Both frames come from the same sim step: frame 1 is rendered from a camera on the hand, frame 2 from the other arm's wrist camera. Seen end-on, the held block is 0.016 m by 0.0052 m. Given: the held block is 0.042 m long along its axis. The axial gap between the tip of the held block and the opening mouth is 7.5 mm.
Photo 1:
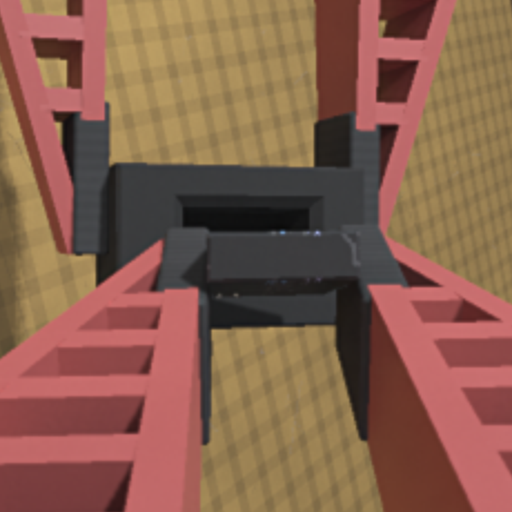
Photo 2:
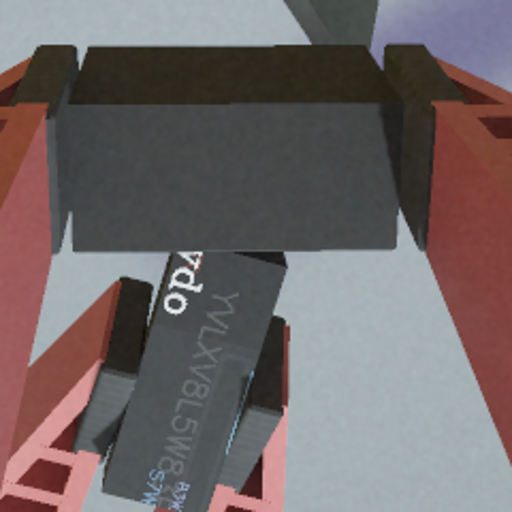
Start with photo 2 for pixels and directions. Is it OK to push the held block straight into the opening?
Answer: Not yet. Tilt the held block's back end 16 deg right and 5 deg farther from the camera, pivoting on its tip. Move the held block 6.0 mm closer to the camera. Then slide it straight in.

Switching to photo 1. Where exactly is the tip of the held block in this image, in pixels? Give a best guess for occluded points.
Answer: [267, 278]

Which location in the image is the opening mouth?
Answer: [251, 238]

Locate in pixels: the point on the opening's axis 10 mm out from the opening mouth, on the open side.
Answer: [272, 236]

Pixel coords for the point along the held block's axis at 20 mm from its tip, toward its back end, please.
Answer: [273, 269]

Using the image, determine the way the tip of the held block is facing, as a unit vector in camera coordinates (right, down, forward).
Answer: [-0.03, 0.13, 0.99]

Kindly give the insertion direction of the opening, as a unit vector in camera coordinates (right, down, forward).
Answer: [-0.31, 0.07, 0.95]

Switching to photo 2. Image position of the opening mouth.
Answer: [235, 212]

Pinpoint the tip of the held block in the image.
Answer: [233, 242]

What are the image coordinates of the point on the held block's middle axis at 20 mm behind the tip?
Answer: [194, 366]

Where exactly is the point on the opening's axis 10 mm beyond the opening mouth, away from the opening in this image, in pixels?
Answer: [235, 279]

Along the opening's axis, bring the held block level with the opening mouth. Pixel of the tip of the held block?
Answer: [233, 193]

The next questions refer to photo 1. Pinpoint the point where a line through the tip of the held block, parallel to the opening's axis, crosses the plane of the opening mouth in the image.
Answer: [251, 277]
